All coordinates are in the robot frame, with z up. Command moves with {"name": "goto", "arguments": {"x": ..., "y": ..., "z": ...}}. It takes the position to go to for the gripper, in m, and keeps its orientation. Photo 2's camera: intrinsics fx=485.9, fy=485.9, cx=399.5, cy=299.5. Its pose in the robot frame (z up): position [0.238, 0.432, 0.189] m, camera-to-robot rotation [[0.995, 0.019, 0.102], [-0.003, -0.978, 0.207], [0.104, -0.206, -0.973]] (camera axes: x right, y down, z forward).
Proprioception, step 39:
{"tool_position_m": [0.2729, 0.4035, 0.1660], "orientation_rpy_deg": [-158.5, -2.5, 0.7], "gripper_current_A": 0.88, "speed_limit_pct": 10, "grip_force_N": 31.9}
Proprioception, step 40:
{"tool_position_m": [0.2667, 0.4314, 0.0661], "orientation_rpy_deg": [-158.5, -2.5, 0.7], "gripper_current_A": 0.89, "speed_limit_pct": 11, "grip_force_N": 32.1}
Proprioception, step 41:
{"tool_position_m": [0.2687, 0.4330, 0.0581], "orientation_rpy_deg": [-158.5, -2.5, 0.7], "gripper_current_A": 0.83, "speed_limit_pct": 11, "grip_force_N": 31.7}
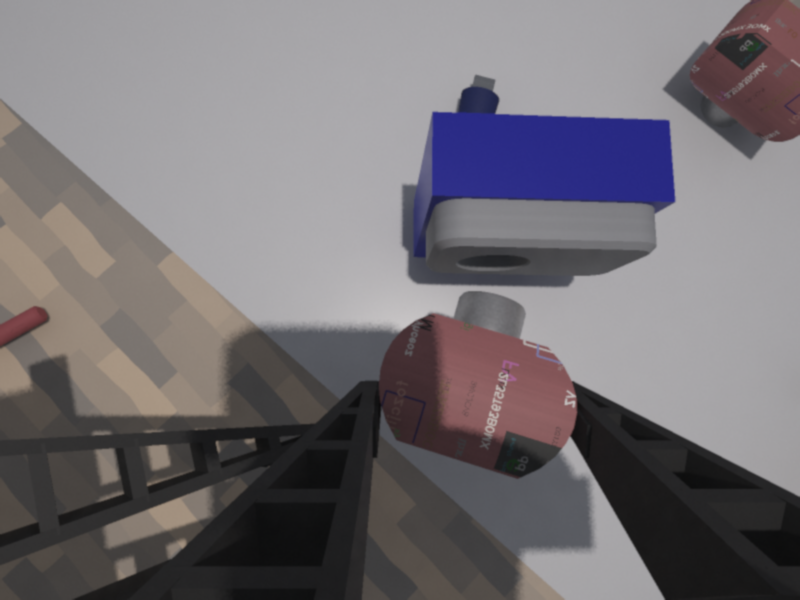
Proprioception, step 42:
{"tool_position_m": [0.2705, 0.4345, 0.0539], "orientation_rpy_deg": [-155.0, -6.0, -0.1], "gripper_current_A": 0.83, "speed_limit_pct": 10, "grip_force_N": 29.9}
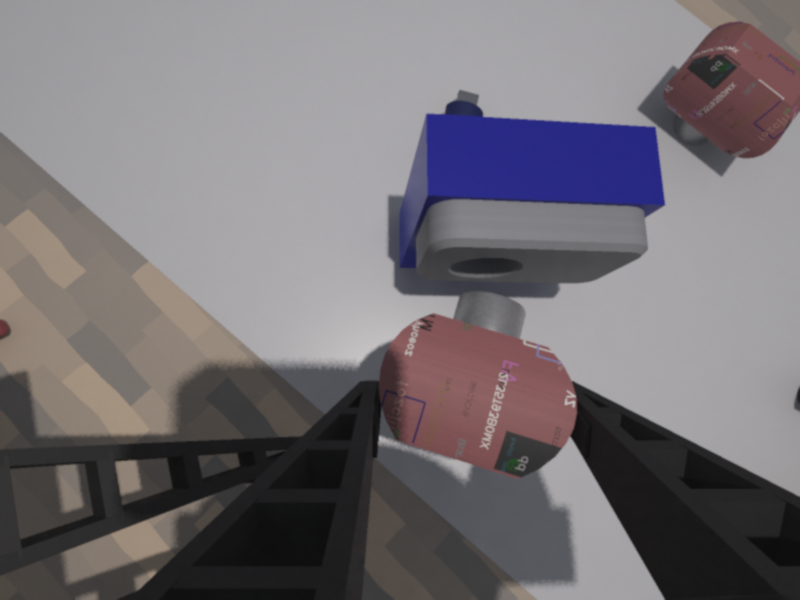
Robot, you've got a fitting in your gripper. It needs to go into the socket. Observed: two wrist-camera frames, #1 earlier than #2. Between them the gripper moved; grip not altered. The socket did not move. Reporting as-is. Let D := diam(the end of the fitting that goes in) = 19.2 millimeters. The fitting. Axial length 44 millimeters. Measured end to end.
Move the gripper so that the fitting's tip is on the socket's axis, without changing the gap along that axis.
{"name": "goto", "arguments": {"x": 0.2718, "y": 0.4345, "z": 0.0434}}
